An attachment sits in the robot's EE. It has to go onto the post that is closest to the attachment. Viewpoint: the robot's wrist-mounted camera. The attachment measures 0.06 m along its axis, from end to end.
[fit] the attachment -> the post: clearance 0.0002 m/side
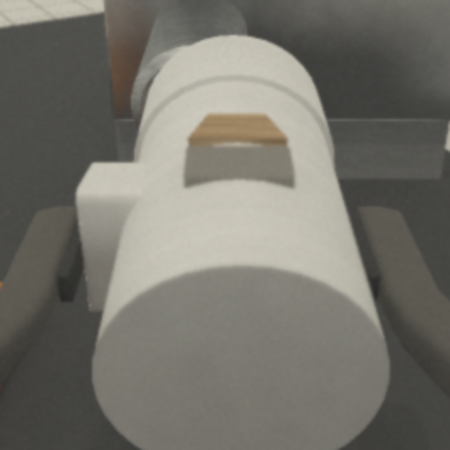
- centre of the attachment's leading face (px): (232,117)
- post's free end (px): (193,110)
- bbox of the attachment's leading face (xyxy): [145, 35, 319, 189]
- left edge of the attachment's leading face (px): (145,115)
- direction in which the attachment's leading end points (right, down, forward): [0.01, -0.46, 0.89]
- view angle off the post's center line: 23.6°
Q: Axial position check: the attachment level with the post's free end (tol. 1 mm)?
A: no
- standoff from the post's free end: 7.8 mm
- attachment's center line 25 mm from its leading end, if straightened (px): (235,185)
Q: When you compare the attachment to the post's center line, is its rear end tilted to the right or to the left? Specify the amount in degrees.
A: 0.3° left
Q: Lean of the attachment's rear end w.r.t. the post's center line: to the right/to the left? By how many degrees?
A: 0.3° left
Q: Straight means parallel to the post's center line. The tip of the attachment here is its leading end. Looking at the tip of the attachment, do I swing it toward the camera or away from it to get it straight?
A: Away
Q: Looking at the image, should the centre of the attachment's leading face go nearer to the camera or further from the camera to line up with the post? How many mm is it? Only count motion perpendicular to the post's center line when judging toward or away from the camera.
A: 2.1 mm further
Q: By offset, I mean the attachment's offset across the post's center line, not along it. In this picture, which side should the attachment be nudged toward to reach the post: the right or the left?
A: It should be nudged toward the left.
